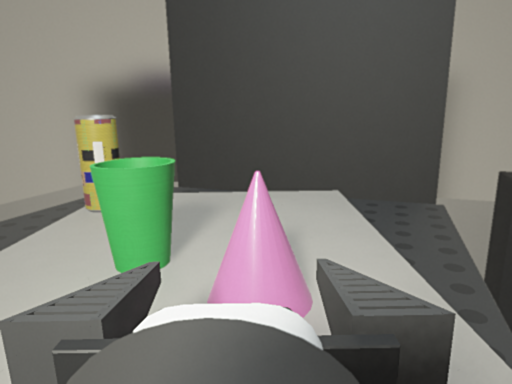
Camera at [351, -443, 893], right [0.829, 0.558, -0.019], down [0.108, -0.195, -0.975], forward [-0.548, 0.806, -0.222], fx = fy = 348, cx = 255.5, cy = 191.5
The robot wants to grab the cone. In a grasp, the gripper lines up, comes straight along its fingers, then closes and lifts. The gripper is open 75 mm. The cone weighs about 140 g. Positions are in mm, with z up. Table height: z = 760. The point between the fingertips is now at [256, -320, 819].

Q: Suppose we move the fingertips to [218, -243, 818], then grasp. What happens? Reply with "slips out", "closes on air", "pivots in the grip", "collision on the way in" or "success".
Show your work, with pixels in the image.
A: Open fingertips: [207, 221] and [311, 219]
Their height above the table: 58 mm
Way in: clear.
The fingers overlap it by 25 mm from their tips.
Width at the pads: 36 mm
Once gripped, the pads press on it about 20° from head-on.
Weight: about 140 g
Center of mass: [259, 267]
The pads can hold that.
Answer: success
